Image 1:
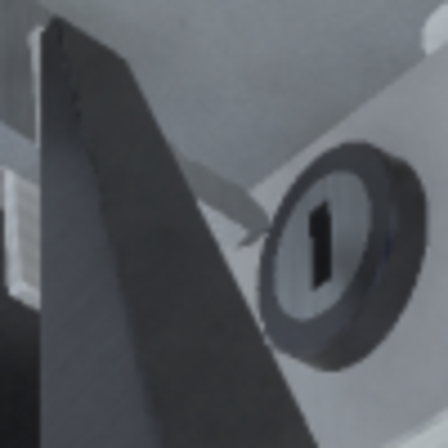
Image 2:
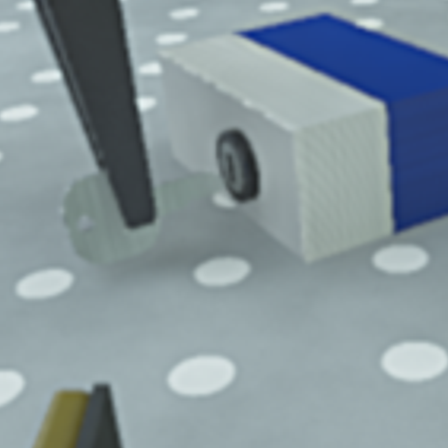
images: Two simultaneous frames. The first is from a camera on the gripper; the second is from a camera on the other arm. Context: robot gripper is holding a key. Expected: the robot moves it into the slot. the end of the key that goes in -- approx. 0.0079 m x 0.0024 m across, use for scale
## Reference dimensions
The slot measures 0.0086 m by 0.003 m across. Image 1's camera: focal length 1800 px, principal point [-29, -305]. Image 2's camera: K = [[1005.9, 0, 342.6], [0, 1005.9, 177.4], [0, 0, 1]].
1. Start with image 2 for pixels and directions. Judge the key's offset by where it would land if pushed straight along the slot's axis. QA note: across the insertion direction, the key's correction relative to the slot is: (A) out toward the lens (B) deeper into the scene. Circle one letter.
B
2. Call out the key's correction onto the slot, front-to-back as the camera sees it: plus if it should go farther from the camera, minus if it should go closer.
+2.5 mm
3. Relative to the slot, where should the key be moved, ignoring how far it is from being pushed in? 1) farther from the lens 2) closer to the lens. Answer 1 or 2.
1
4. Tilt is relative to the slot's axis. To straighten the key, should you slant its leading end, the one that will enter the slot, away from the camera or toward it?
away
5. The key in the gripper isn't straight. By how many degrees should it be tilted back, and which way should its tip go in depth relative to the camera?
5.8°, tip away from the camera
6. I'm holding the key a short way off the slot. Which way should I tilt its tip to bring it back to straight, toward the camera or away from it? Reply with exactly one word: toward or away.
away
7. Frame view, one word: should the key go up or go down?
up
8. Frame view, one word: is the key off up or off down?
down
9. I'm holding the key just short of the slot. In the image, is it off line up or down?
down
